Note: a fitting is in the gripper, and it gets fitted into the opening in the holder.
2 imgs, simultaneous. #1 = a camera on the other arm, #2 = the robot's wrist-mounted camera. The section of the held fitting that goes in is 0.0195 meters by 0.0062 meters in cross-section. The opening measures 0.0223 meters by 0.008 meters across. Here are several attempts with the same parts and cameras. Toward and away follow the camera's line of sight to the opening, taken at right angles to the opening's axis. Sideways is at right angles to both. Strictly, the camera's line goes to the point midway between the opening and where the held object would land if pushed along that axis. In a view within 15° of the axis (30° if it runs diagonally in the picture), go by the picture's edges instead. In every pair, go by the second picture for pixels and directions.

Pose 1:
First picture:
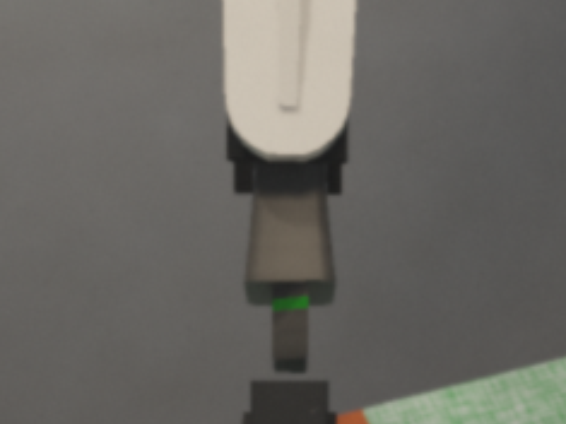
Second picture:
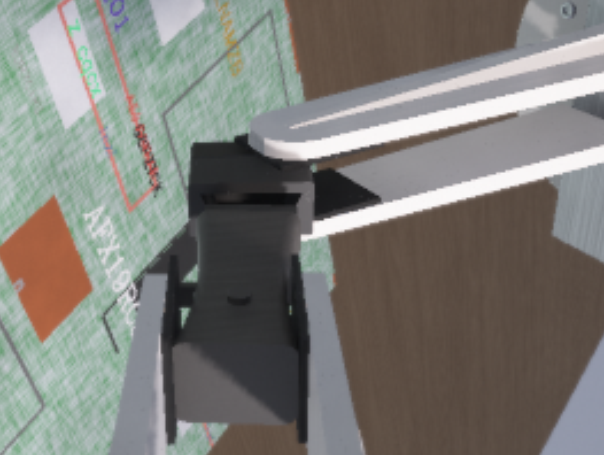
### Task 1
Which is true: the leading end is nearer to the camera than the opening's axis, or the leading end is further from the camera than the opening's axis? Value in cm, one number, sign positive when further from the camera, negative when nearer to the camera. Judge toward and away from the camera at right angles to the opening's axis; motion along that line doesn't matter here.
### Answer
-0.01
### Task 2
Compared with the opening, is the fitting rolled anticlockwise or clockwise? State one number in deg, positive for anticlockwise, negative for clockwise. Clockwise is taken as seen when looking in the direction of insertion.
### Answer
0
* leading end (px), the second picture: [251, 217]
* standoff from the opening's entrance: 0.35 cm

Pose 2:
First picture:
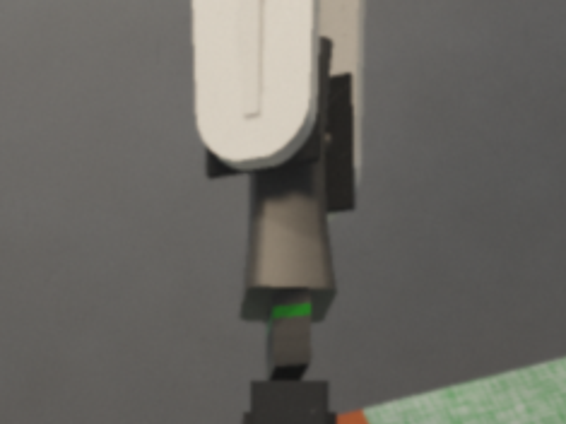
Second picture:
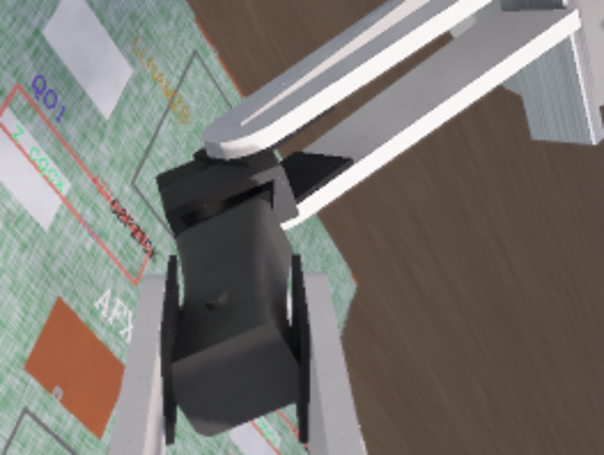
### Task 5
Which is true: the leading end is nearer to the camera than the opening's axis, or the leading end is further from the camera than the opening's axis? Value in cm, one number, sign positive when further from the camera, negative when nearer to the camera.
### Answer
0.05
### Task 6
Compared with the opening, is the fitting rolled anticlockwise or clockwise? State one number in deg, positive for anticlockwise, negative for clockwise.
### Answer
7
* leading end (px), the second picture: [234, 219]
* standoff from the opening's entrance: 0.17 cm

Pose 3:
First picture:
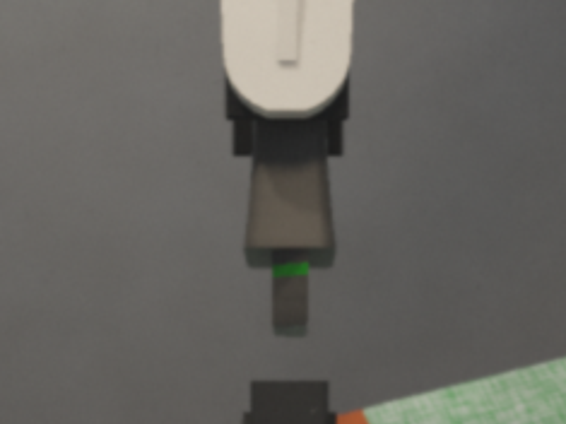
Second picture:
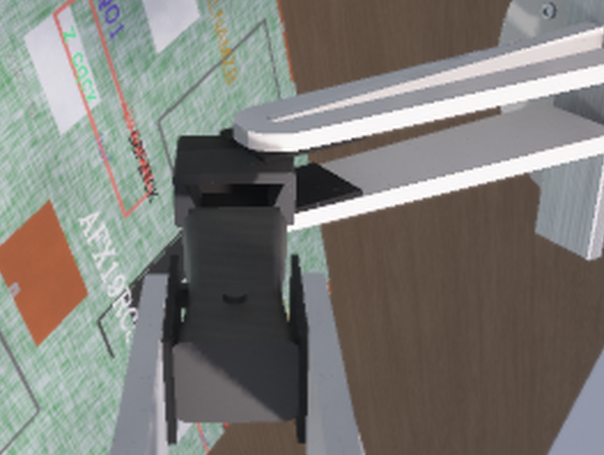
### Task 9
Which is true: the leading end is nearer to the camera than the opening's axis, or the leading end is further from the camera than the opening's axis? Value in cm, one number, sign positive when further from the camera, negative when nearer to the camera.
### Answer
0.00
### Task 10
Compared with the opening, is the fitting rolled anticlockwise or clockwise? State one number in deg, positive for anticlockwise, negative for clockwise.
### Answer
0
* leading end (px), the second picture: [234, 219]
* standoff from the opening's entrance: 0.97 cm
